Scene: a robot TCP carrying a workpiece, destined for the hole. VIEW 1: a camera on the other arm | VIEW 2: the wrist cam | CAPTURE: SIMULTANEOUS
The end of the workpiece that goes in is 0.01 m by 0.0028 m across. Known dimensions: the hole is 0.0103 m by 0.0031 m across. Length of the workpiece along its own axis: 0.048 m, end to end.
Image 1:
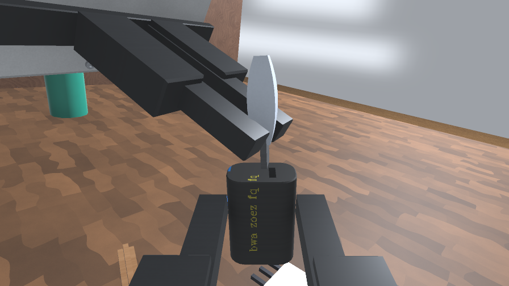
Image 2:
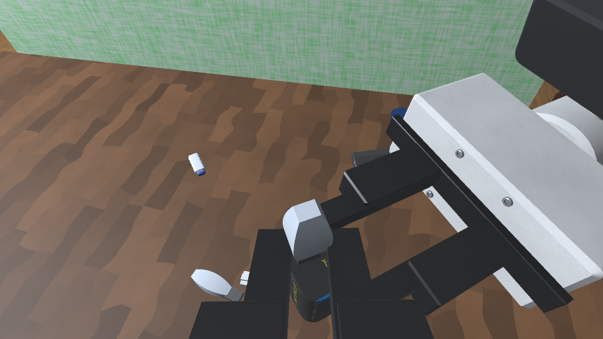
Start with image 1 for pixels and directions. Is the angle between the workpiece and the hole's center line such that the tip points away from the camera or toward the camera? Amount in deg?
3 deg toward

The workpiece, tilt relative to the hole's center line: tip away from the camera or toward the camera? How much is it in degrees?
3 deg toward

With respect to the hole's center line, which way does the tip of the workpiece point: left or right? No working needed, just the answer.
Right

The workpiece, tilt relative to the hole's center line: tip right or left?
Right

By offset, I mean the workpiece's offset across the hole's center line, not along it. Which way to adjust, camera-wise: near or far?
Near.

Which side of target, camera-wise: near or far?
Far.

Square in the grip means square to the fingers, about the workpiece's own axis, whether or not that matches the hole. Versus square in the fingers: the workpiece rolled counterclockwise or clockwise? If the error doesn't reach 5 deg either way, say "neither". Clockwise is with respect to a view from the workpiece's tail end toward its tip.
Counterclockwise

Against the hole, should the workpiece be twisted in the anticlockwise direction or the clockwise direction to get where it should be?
anticlockwise

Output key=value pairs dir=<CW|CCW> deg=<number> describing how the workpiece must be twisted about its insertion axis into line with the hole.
dir=CCW deg=8

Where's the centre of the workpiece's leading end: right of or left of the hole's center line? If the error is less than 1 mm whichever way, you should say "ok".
Left

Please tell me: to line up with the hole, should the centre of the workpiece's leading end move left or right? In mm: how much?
3.3 mm right

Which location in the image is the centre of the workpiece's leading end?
(265, 165)

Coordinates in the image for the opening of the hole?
(272, 172)

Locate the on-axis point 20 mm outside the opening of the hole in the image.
(272, 131)

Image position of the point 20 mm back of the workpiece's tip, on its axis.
(263, 123)

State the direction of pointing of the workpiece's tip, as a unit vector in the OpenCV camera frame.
[0.04, 0.95, 0.30]

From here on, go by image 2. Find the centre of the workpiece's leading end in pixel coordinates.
(308, 258)

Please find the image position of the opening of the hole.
(309, 251)

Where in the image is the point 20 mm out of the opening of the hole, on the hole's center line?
(310, 232)

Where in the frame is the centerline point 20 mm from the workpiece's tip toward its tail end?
(307, 242)

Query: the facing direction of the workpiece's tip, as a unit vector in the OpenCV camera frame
[0.02, 0.52, 0.85]

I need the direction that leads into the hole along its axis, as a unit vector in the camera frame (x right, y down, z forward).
[-0.01, 0.57, 0.82]

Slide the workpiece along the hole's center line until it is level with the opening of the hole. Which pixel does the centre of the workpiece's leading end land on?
(308, 260)

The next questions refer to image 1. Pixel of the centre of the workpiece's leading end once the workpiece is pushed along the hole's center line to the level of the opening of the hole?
(265, 170)
